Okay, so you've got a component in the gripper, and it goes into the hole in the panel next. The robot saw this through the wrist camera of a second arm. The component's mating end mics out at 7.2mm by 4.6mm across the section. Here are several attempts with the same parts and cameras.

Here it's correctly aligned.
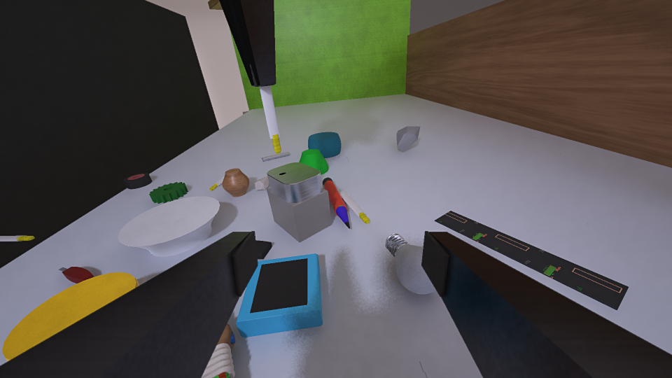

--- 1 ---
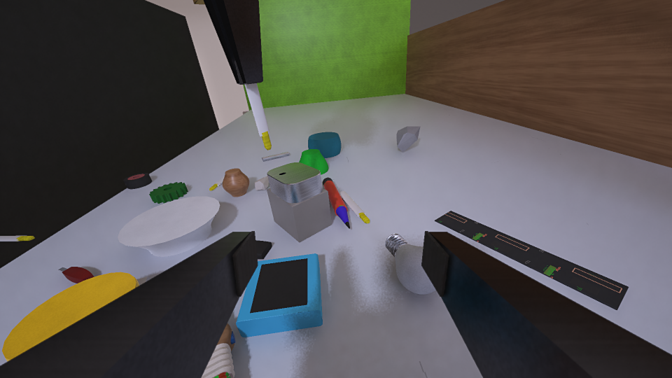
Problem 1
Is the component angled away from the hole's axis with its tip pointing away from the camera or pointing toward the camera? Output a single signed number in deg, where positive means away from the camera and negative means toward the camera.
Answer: 9.7
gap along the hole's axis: 26.5 mm

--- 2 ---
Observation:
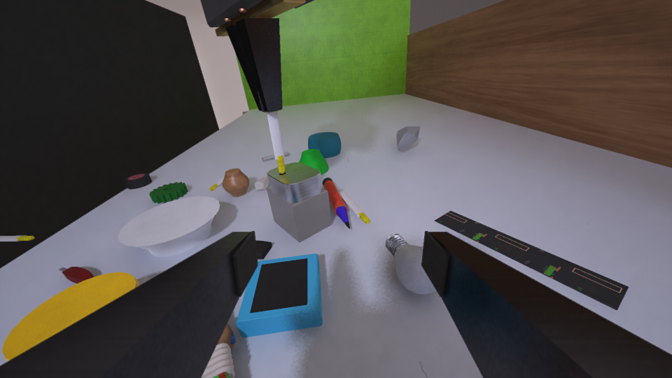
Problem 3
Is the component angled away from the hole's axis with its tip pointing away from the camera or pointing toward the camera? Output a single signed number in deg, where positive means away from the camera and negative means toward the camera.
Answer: -0.7
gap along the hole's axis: 0.7 mm

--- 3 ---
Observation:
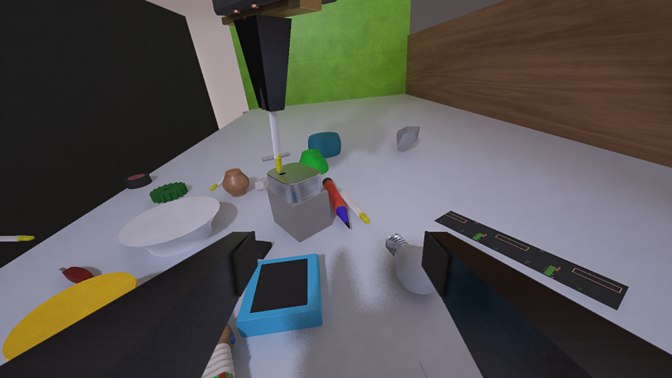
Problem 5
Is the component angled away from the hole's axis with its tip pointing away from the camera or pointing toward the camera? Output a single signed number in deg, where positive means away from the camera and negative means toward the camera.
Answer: 3.7
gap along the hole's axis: 2.5 mm

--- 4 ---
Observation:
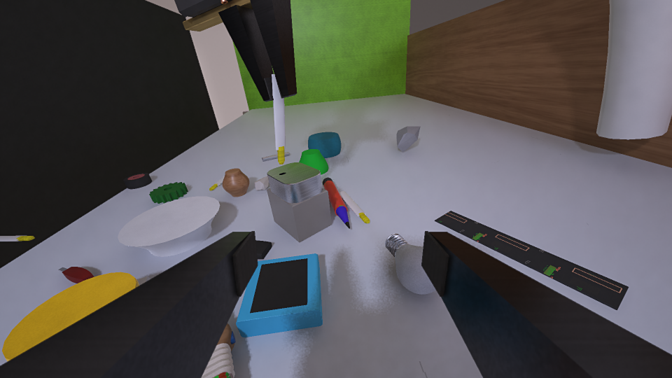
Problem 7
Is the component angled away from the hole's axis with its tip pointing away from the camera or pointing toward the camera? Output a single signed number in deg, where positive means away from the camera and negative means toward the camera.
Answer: 6.0
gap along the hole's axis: 12.0 mm
